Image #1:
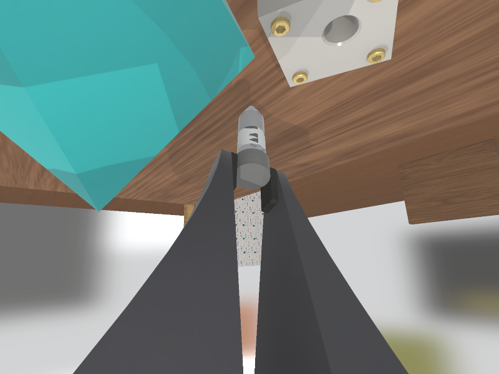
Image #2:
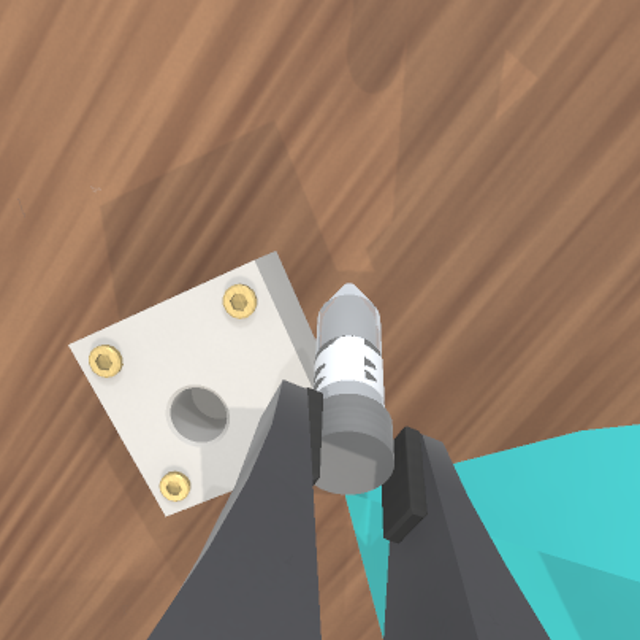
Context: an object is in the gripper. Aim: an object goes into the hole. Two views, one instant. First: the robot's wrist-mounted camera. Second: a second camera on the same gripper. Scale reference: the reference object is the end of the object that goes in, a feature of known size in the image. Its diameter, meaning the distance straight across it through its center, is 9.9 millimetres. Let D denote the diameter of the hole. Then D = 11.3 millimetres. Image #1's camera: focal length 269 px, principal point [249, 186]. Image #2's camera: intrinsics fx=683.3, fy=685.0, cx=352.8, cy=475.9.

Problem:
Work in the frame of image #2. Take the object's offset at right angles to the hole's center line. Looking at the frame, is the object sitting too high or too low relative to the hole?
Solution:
Too high

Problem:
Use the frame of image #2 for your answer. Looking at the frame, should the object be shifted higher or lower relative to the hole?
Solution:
Lower

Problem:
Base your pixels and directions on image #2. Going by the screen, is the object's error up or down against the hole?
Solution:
The error is up on the screen.

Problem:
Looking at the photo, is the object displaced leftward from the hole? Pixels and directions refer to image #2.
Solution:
No

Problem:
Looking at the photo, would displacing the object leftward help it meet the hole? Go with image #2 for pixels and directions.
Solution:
Yes

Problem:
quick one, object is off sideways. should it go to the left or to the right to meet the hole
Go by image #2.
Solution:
to the left

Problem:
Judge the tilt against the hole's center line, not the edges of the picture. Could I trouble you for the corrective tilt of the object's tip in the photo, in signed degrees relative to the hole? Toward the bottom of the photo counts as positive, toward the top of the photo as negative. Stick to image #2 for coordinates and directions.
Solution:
+27°

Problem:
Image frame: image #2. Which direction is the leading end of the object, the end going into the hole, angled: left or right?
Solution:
left

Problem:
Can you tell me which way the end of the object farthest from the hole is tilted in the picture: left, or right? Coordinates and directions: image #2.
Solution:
Right
